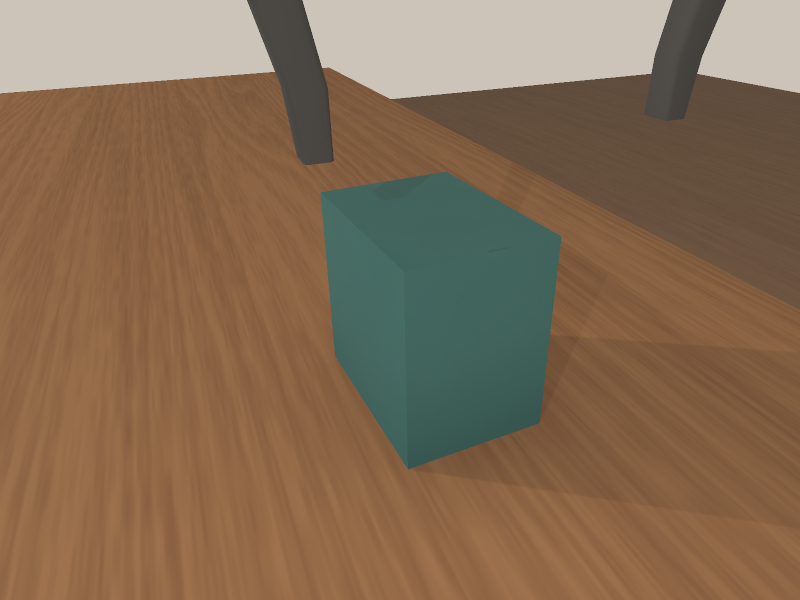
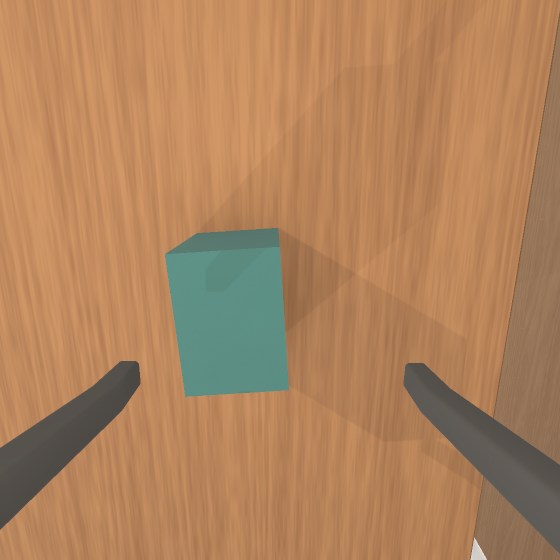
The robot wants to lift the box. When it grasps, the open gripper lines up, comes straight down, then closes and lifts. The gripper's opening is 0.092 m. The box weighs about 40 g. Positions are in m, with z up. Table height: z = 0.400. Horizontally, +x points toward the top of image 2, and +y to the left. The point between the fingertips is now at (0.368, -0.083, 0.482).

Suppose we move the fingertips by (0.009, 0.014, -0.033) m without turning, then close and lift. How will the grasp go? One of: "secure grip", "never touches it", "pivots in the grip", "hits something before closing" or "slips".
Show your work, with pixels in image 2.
Open fingertips: (132, 316) and (347, 318)
Their height above the table: 0.048 m
Way in: clear.
The fingers overlap it by 0.012 m from their tips.
Width at the pads: 0.043 m
Once gripped, the pads press on it head-on.
Weight: about 40 g
Center of mass: (237, 302), 0.001 m horizontally from the middle of where it's gripped
The pads can hold that.
Answer: secure grip

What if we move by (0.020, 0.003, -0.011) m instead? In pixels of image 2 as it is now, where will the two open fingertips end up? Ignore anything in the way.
(137, 308) and (392, 310)

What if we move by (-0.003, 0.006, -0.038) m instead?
(158, 338) and (363, 339)

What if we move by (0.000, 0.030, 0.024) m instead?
(5, 415) and (329, 416)

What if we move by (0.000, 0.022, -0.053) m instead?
(131, 319) and (321, 320)

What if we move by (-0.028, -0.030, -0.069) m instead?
(243, 357) and (411, 358)

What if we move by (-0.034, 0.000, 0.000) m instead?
(148, 457) and (396, 458)
